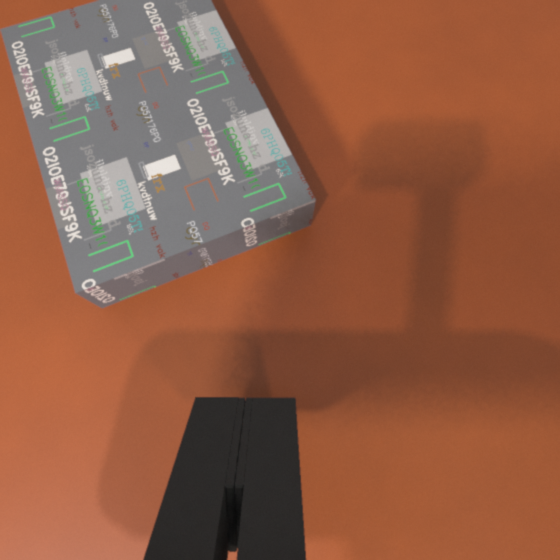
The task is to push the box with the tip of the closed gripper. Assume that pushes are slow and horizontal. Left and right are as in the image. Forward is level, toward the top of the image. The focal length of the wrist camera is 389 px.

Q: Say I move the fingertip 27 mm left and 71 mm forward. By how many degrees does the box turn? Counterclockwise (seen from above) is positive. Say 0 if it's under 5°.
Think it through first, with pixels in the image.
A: The push goes from (246, 425) to (179, 220).
In the image, it goes mostly up.
The center of mass is at (153, 125). Projected to the push's height, it's at (148, 115).
The push's line passes through the center of mass.
Pushing up, through the center of mass, slides it with almost no turn.
Answer: 0
